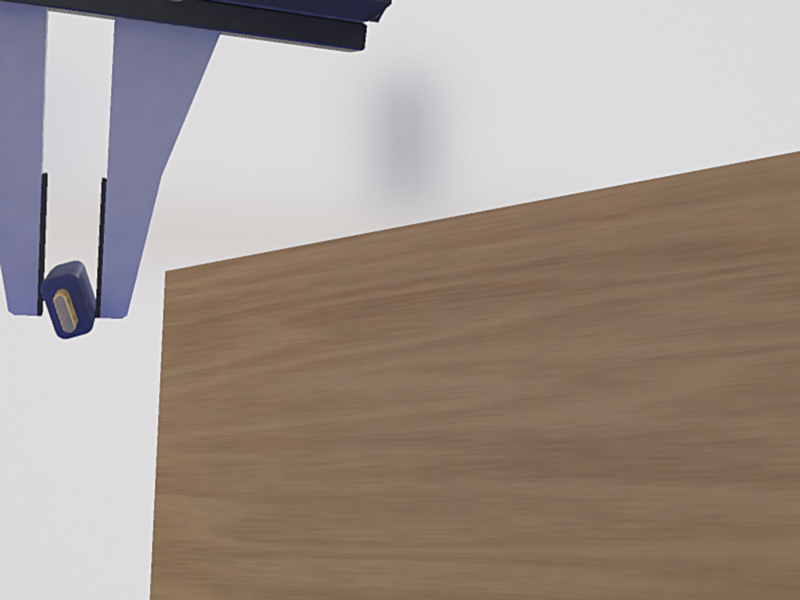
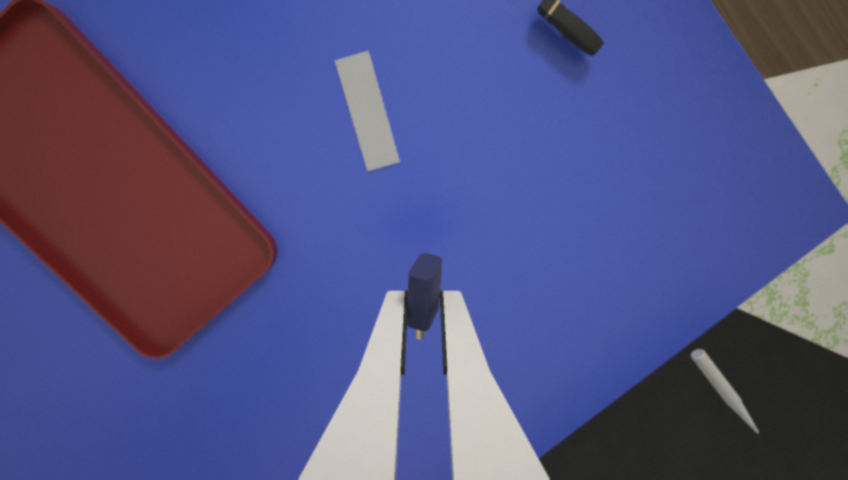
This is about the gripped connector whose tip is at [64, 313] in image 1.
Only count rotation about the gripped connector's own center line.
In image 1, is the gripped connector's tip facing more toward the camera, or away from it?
toward

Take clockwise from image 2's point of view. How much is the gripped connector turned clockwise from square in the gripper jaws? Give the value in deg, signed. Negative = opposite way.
20

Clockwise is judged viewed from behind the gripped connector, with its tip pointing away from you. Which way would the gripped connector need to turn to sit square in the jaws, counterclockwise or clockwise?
counterclockwise
